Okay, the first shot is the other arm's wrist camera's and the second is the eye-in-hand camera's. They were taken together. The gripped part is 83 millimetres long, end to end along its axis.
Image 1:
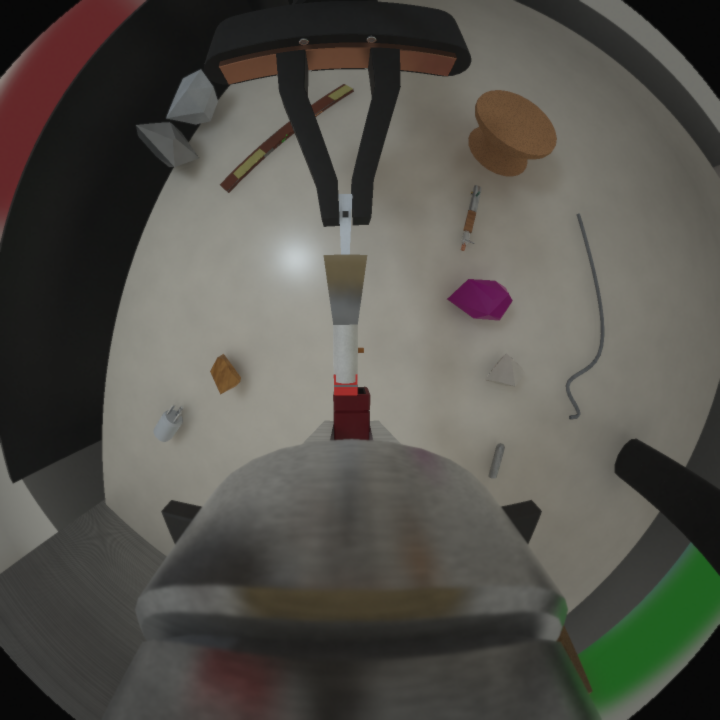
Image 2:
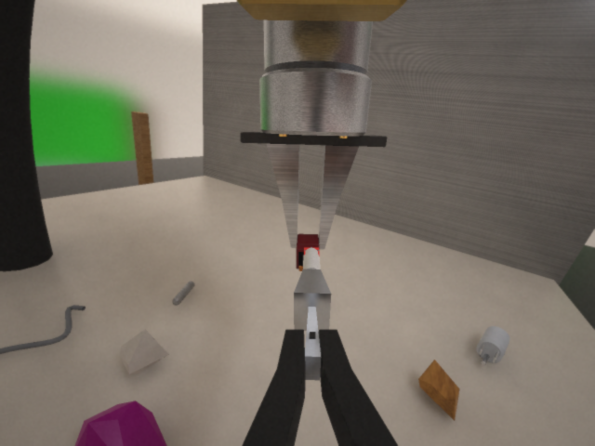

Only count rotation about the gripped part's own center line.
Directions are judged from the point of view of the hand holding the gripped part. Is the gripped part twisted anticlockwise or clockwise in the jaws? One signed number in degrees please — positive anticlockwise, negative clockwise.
0
